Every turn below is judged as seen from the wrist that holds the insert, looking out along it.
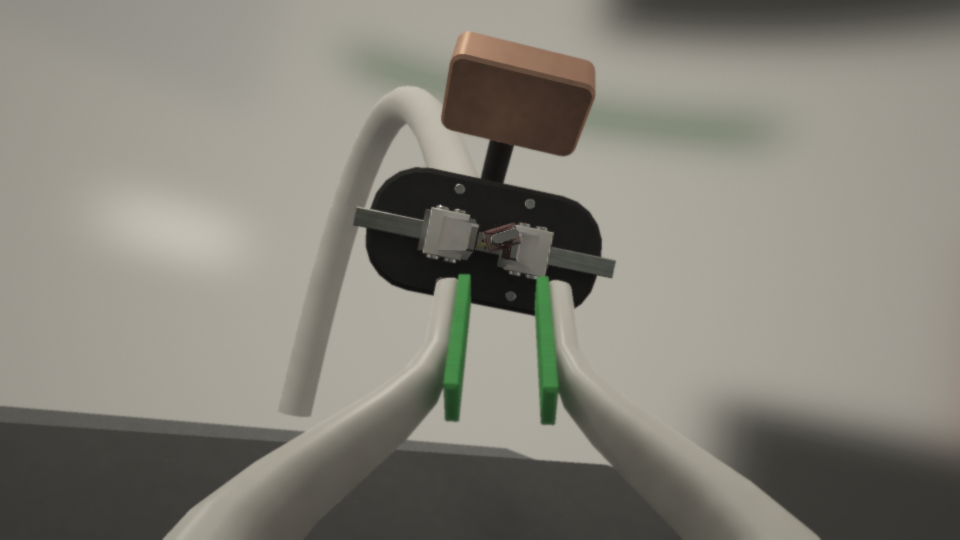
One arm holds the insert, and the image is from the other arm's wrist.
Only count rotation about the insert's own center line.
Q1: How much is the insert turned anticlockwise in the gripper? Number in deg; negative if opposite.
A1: -29
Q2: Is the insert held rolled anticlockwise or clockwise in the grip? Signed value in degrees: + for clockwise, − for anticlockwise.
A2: +29
